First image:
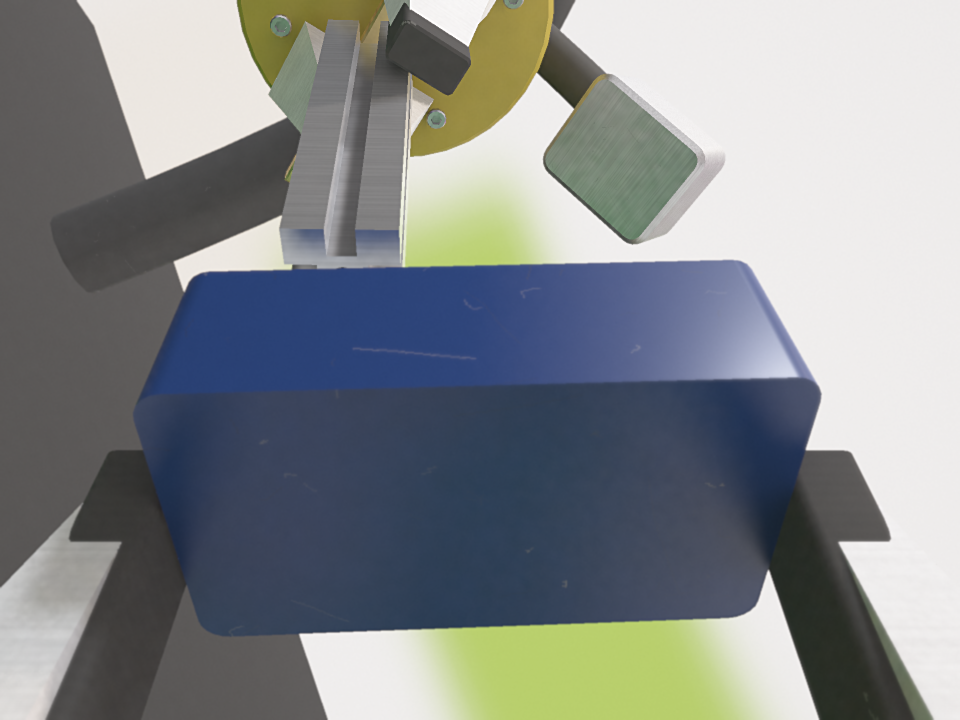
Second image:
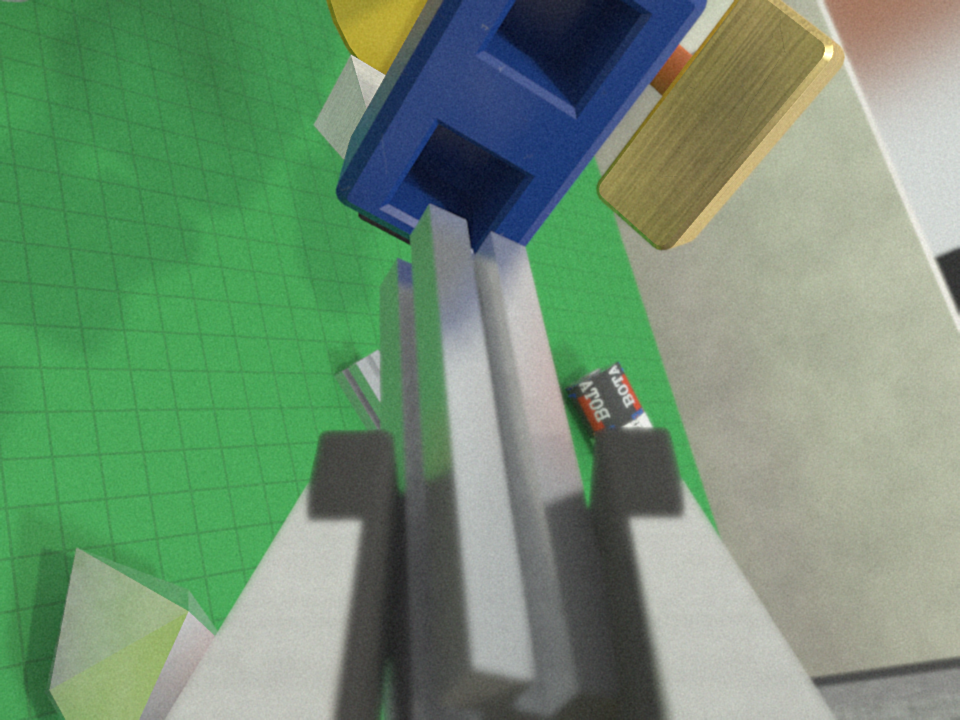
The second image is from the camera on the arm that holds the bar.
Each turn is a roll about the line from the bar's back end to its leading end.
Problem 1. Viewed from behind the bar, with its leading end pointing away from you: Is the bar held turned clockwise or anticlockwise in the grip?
clockwise

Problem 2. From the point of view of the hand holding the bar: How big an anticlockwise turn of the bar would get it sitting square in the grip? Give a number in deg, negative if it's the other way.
31

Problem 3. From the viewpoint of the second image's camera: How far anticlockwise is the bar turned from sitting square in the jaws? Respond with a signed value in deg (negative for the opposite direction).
-31
